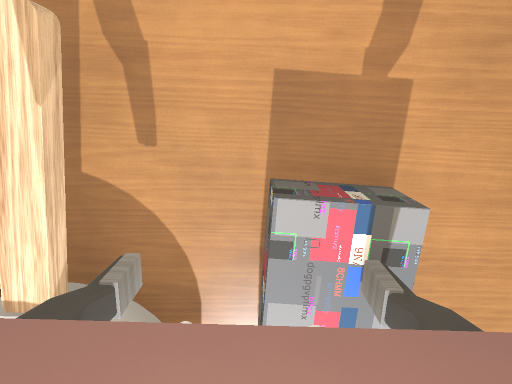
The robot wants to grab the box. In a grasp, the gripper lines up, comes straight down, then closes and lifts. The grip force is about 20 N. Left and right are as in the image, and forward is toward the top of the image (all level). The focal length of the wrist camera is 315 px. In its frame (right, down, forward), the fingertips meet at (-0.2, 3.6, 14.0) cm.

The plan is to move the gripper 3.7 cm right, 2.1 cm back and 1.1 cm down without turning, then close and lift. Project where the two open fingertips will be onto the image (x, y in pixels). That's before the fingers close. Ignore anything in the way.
(228, 297) and (426, 302)

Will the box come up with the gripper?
Yes

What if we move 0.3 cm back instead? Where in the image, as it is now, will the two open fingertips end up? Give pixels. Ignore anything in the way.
(142, 275) and (361, 282)

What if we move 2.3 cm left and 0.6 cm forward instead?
(88, 257) and (311, 264)

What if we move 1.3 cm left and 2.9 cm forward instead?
(105, 206) and (338, 213)
